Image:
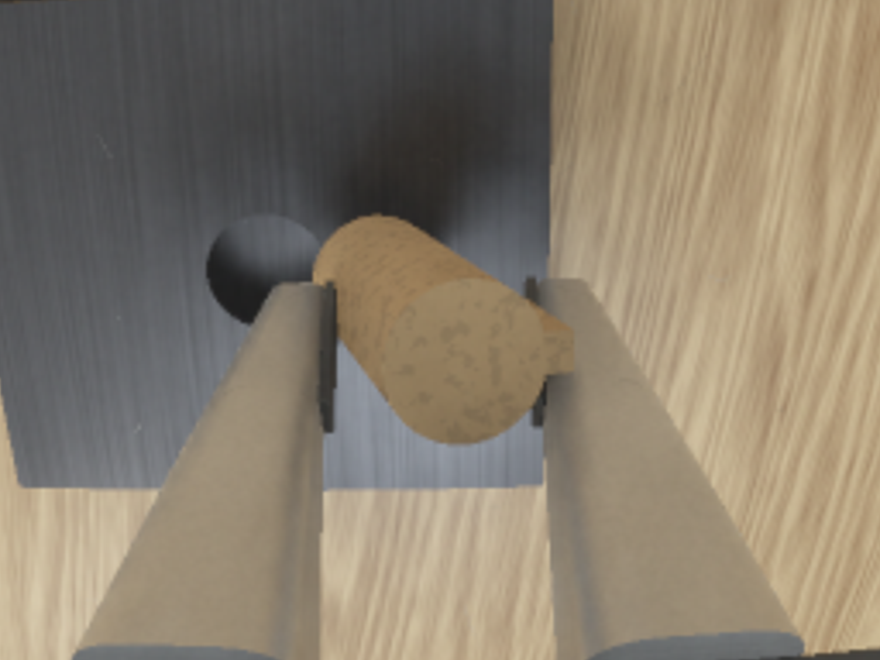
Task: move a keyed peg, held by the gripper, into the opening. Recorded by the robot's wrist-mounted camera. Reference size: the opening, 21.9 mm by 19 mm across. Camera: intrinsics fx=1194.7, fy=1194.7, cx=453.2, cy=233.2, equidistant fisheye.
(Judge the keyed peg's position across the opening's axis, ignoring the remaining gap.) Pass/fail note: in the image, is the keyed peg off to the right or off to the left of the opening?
Off to the right

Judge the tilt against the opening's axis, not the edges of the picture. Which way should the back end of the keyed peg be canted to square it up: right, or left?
It should be canted left.

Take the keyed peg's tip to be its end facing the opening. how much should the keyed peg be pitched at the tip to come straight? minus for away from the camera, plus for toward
+14°

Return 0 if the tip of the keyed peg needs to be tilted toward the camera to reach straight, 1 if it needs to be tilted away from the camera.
0

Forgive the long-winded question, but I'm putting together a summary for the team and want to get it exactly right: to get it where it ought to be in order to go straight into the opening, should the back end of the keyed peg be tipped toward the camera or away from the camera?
Away

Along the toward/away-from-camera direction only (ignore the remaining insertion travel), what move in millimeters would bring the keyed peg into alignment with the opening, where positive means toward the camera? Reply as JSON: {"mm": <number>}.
{"mm": -7}

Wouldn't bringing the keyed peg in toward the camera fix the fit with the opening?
No
